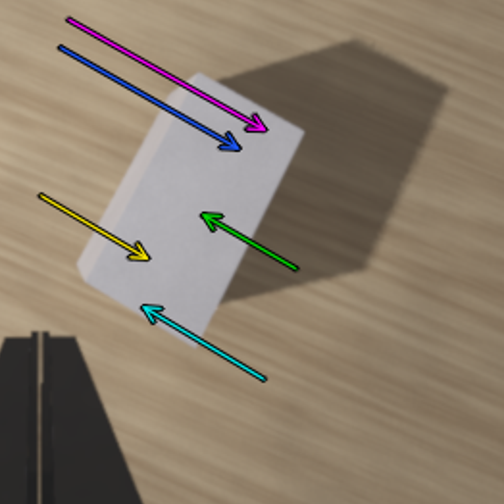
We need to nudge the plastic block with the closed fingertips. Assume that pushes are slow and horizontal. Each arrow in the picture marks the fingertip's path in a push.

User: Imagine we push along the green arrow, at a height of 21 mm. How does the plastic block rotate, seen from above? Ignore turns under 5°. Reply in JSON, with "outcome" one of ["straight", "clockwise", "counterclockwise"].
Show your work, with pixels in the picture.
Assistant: The push goes from (296, 268) to (203, 215).
In the picture, it goes mostly left.
The center of mass is at (180, 203).
The push's line passes through the center of mass.
Pushing left, through the center of mass, slides it with almost no turn.
Answer: {"outcome": "straight"}
